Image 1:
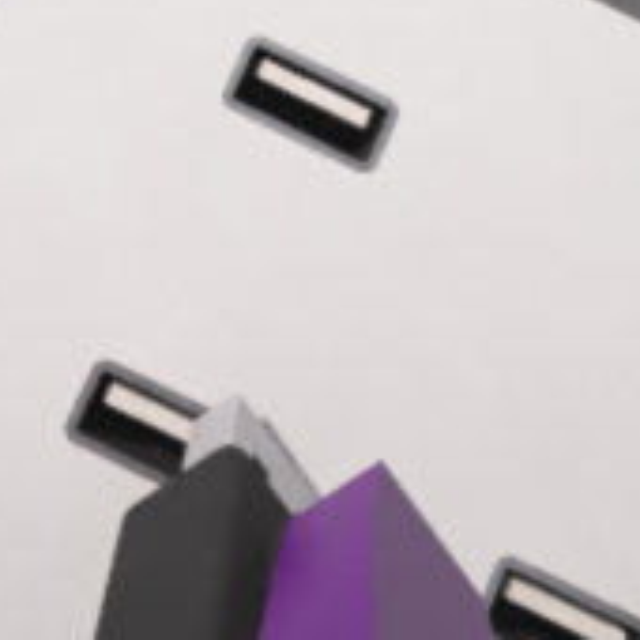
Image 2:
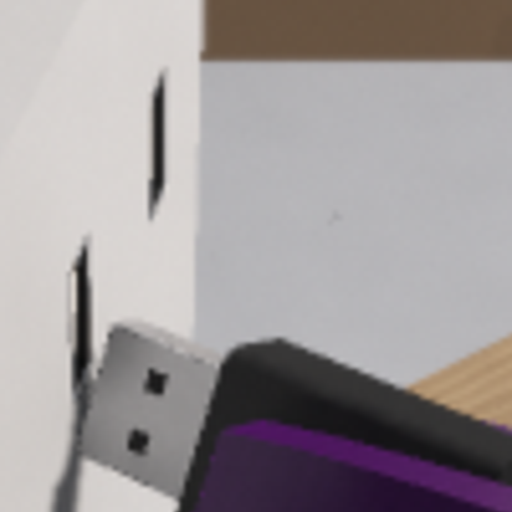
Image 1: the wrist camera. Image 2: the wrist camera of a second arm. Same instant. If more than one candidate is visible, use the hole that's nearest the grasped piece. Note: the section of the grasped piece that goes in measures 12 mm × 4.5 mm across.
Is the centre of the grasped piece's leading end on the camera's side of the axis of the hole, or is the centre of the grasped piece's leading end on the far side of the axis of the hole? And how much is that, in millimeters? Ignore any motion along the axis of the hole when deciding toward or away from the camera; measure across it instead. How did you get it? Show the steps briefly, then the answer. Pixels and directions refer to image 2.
Image 2: tip at (105, 385), hole at (80, 319)
Image 1: tip at (260, 468), hole at (161, 434)
Let g be the gap along the axis, d the offset away from image 2's camera, and s the offset downward in image 2
s ≈ 5.2 mm
In image 2 it looks 2.9 mm out along the axis: 0.98 g + 0.22 d = 2.9
In image 1 it looks 6.8 mm across the axis (right is positive): 0.97 d + 0.24 s = 6.8
Solving: g = 1.7 mm, d = 5.7 mm
=> 5.7 mm to the far side
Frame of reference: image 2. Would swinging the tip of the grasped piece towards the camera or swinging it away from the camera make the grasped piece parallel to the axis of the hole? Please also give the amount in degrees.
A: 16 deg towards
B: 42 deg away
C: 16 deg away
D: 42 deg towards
A
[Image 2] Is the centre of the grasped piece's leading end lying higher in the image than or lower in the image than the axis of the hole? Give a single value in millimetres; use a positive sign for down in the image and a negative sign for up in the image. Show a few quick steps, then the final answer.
Tip at (105, 385), hole at (80, 319)
Gap along the axis ≈ 1.7 mm
Pushed straight in, it lands at (85, 382)
Its miss has a component of 61.5 px down in the image
Scale that way ≈ 11.94 px/mm
Offset = 61.5 / 11.94 = 5.2 mm
=> 5.2
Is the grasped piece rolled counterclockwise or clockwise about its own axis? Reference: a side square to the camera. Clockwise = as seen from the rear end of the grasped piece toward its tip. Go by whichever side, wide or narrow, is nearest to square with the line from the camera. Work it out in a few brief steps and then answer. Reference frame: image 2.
Across its tip, its midline runs from (86, 449) to (124, 319)
Square to the camera, that would run from (76, 449) to (133, 320)
So it's rolled about 17° counterclockwise
=> Counterclockwise
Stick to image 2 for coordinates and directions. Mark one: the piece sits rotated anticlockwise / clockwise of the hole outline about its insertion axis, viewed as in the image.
clockwise
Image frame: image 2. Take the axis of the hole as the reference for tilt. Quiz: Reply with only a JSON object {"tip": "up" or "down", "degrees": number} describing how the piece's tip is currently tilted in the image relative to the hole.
{"tip": "up", "degrees": 13}
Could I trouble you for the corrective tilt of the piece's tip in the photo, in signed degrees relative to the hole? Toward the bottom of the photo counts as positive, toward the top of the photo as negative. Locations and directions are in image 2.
+13°
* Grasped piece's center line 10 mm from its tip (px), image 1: (252, 555)
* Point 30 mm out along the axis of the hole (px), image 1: (181, 556)
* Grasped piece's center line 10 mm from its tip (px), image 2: (202, 428)
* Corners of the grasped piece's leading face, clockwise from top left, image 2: (110, 321), (137, 317), (100, 446), (73, 453)
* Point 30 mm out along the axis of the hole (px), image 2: (445, 373)
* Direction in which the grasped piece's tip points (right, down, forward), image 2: [-0.80, -0.41, 0.45]
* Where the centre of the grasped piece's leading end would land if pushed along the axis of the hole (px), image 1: (258, 463)
